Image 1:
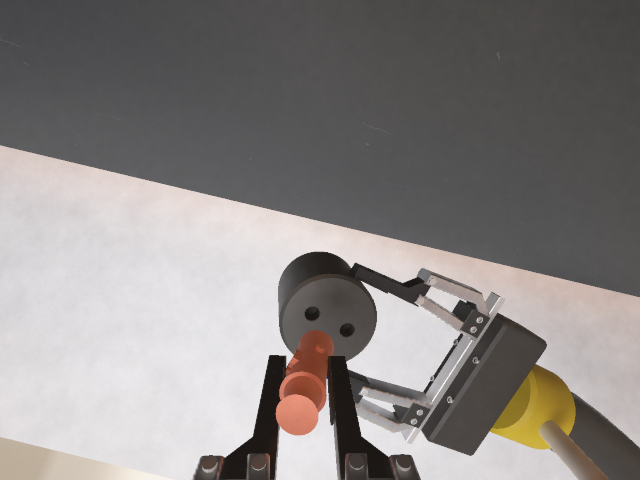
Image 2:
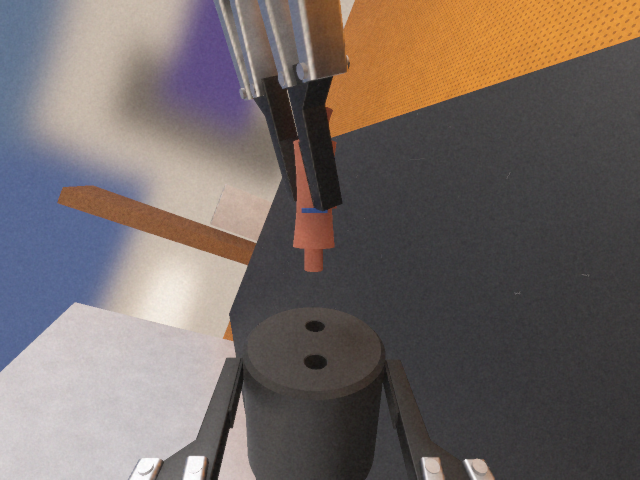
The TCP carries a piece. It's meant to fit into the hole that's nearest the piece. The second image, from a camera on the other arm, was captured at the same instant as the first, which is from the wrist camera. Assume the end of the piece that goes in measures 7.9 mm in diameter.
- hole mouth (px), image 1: [312, 313]
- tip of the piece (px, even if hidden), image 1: [318, 339]
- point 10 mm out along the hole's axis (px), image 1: [314, 321]
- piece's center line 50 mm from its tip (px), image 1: [304, 388]
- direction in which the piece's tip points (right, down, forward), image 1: [0.10, -0.10, 0.99]
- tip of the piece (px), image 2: [313, 270]
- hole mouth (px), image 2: [315, 325]
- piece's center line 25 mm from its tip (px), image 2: [314, 212]
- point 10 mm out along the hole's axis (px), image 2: [315, 306]
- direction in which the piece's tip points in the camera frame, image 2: [-0.01, 1.00, 0.09]
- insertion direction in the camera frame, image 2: [-0.03, 0.94, 0.34]
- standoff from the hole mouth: 28.8 mm
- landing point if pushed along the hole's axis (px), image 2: [311, 326]
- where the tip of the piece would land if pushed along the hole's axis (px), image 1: [312, 316]
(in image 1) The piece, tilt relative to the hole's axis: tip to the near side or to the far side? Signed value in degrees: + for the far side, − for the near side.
9
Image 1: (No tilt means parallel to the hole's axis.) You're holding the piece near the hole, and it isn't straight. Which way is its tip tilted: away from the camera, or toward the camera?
away
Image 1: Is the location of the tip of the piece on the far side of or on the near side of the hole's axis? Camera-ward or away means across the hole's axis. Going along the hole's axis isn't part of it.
far side
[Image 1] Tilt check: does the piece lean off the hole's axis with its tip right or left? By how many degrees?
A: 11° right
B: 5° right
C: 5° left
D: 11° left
A
